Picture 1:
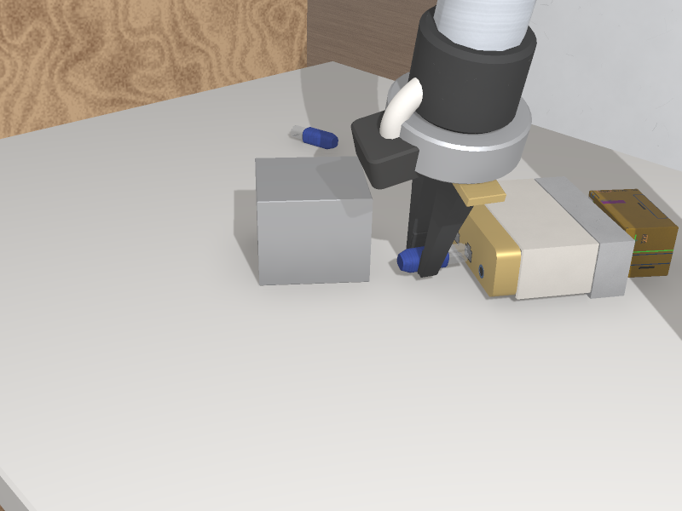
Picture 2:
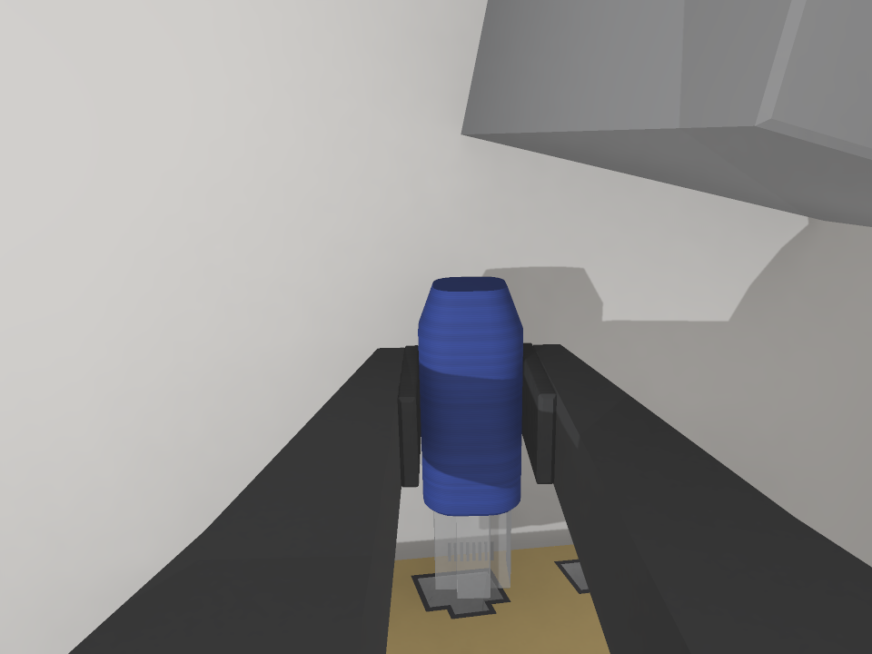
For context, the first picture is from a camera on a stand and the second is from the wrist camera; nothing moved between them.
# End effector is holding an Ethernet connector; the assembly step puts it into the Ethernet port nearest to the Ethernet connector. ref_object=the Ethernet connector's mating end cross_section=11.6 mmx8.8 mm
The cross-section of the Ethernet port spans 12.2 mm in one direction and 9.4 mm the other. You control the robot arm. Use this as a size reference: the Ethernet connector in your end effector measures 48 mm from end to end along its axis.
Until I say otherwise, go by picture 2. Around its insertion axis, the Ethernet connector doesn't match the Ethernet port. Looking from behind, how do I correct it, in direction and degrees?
Counter-clockwise by 17°
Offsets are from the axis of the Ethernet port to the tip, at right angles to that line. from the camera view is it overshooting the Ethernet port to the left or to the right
to the right
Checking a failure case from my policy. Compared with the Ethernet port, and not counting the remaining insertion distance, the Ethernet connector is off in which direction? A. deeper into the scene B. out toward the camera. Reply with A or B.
A
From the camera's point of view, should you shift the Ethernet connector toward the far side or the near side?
The near side
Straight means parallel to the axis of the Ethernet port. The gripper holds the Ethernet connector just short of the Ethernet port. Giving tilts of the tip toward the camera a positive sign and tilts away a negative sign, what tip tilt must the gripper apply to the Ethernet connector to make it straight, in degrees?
+3°
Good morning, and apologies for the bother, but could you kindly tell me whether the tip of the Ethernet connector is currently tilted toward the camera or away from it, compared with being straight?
Away
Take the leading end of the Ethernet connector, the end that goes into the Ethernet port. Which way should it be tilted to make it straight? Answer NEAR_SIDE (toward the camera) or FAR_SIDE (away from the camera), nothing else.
NEAR_SIDE
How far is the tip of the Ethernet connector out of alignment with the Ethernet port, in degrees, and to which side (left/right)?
7 degrees, right
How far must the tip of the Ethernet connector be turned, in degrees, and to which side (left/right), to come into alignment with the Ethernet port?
7 degrees, left
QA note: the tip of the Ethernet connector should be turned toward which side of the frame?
Left
